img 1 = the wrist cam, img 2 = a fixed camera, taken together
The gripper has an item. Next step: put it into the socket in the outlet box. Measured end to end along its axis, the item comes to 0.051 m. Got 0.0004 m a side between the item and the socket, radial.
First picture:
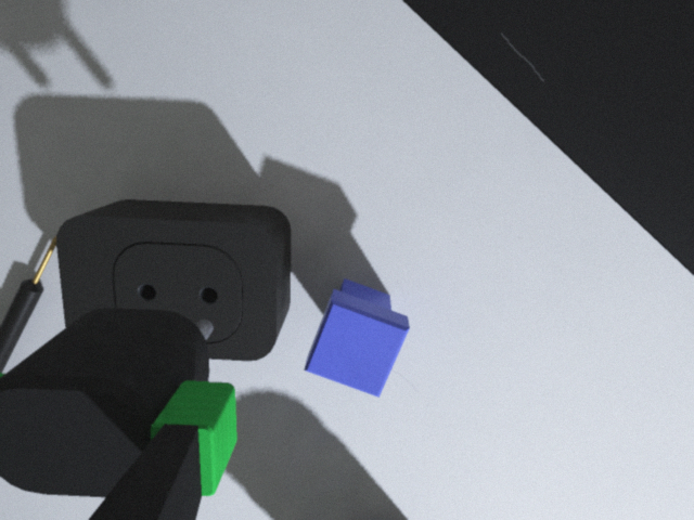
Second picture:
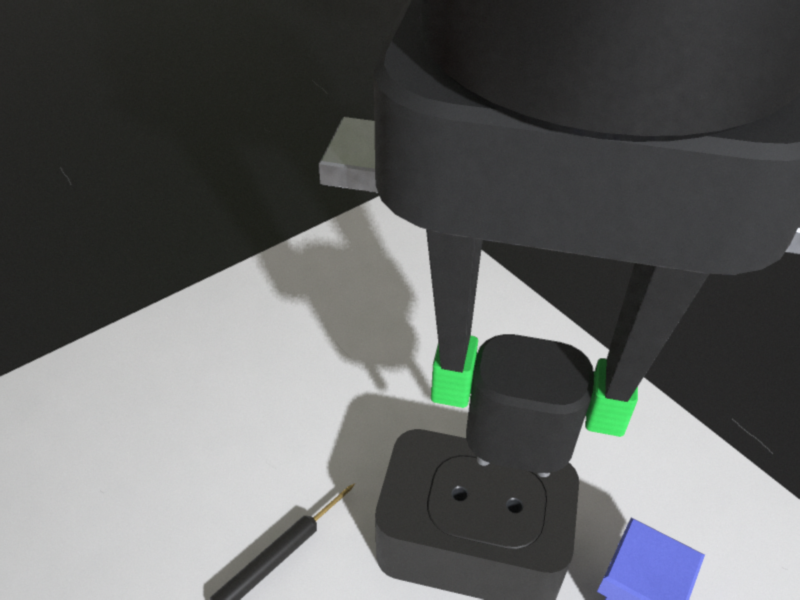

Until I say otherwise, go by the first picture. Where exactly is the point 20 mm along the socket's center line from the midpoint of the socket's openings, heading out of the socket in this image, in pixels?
[152, 318]

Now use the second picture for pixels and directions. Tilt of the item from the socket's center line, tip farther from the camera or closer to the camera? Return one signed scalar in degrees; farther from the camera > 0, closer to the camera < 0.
+1.5

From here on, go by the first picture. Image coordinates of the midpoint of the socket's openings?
[177, 294]

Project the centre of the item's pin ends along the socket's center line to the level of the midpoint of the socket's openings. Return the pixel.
[197, 295]

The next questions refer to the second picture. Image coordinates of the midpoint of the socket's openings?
[487, 499]

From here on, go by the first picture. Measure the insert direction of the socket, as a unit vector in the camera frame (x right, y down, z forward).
[0.04, -0.27, 0.96]

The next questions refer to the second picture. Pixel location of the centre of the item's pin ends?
[513, 466]

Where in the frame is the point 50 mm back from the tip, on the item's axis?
[534, 370]

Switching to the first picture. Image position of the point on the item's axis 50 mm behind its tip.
[67, 440]

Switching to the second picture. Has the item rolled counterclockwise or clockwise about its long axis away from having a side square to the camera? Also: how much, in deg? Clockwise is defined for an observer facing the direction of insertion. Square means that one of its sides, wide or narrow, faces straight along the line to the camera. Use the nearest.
Counterclockwise, 3.9 deg

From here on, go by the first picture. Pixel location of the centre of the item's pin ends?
[169, 324]

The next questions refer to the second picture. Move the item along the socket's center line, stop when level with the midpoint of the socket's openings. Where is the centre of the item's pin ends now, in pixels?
[504, 503]

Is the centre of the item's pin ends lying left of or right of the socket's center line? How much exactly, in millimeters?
Right, 6 mm

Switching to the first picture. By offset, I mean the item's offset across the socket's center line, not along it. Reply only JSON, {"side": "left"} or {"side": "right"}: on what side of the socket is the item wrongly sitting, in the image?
{"side": "right"}
